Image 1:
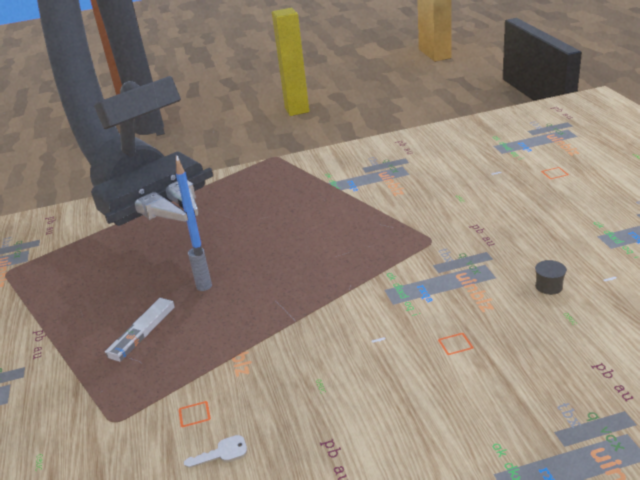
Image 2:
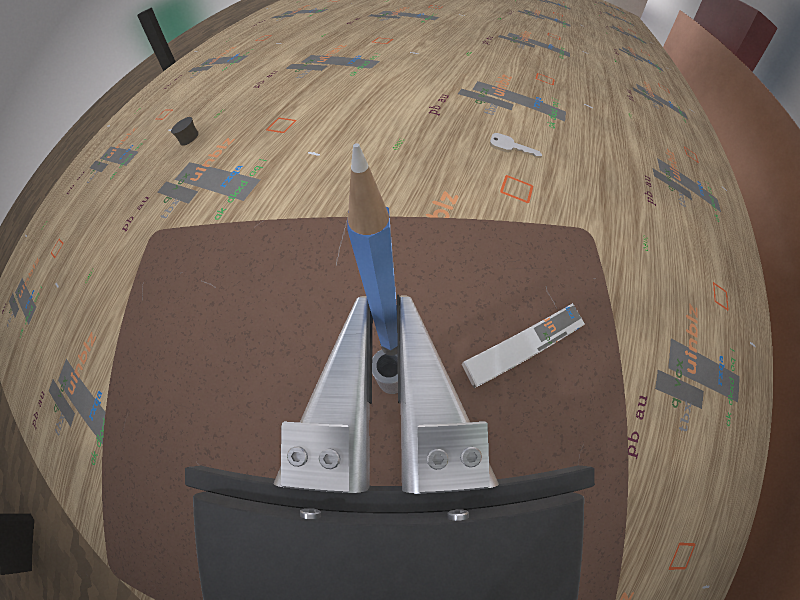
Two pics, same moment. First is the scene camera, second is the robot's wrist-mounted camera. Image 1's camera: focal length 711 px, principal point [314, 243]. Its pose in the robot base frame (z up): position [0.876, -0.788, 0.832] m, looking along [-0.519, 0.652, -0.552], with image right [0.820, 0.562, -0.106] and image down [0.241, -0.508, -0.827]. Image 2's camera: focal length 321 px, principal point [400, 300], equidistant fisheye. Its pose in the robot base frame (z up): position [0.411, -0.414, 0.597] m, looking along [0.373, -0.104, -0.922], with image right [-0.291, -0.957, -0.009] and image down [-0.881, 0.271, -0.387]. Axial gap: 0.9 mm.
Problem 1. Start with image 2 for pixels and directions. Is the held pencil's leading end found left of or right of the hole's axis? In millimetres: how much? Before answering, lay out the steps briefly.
Leading end at [391, 346], hole at [388, 365]
Gap along the axis ≈ 0.9 mm
Pushed straight in, it lands at [391, 347]
Its miss has a component of 2.6 px right
Scale that way ≈ 2.4 px/mm
Offset = 2.6 / 2.4 = 1.1 mm
Answer: Right, 1.1 mm
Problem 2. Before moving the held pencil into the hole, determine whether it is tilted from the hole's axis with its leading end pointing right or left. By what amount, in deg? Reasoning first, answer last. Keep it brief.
Leading end at [391, 346]
50 mm back along its center line: [382, 300]
If it were straight, that would be at [385, 300]
The difference has a component of 2.2 px left
At about 3.68 px/mm, that's 2.2 / 3.68 = 0.6 mm
Its tail end leans asin(0.6 / 50) = 1° that way, so its leading end points right
Answer: Right, 1°
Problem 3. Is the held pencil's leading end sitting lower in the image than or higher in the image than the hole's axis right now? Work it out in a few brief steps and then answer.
Leading end at [391, 346], hole at [388, 365]
Gap along the axis ≈ 0.9 mm
Pushed straight in, it lands at [391, 347]
Its miss has a component of 18.3 px up in the image
Scale that way ≈ 2.33 px/mm
Offset = 18.3 / 2.33 = 7.9 mm
Answer: Higher
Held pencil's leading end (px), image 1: [198, 254]
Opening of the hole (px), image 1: [195, 251]
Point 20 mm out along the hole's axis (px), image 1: [191, 233]
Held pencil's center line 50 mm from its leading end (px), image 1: [188, 208]
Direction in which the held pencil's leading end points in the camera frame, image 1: [0.10, 0.83, 0.55]
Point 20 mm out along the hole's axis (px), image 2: [386, 354]
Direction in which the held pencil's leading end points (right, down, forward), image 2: [0.02, 0.39, 0.92]
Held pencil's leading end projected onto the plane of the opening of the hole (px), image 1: [199, 255]
